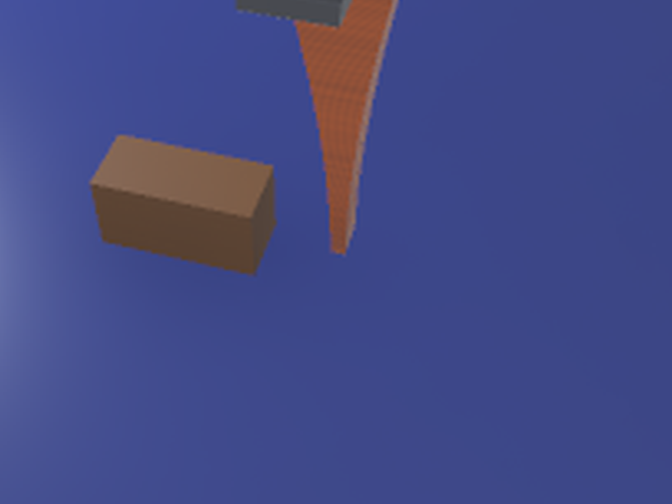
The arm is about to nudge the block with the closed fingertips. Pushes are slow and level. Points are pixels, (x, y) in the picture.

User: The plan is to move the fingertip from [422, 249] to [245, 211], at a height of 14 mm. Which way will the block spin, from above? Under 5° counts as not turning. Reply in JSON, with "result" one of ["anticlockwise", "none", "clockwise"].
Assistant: {"result": "none"}
